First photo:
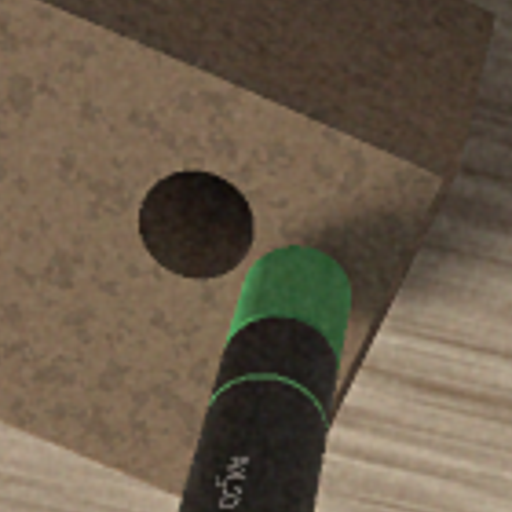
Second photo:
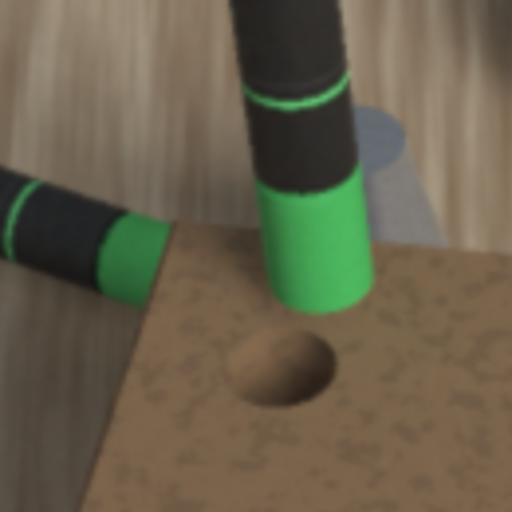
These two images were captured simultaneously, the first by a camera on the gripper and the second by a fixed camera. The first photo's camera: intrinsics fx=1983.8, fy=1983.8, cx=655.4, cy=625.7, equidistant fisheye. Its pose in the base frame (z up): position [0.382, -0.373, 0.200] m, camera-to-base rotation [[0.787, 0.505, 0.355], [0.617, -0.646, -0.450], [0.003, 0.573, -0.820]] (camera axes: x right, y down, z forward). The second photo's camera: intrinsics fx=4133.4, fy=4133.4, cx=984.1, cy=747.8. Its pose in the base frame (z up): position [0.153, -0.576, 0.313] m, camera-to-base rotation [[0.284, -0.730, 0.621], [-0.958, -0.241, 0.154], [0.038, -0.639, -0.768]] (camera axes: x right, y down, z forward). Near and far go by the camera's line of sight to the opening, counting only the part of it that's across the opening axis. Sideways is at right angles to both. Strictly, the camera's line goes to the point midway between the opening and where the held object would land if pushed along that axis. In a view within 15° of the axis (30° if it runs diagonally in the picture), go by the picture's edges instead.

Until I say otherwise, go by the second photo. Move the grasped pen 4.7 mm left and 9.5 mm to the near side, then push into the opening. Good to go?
Not yet. Tilt the grasped pen's tail end 3° to the near side, pivoting on its leading end. Then make that move, and slide it straight in.
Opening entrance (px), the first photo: (196, 225)
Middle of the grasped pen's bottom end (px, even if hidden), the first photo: (298, 291)
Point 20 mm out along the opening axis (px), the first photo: (145, 329)
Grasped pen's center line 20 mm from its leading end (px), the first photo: (272, 400)
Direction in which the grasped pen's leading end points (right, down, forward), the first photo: [-0.06, -0.57, 0.82]
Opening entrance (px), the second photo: (280, 367)
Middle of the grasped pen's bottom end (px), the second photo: (322, 286)
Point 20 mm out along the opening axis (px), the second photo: (258, 203)
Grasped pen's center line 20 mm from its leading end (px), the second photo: (299, 115)
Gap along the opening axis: 0.3 mm
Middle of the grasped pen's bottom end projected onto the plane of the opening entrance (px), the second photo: (322, 289)
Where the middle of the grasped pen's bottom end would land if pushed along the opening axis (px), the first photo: (298, 289)
